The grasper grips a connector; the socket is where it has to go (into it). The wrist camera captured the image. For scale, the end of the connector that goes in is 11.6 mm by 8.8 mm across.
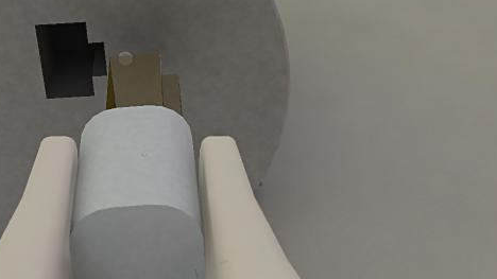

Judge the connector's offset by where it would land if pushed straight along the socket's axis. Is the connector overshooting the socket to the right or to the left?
right
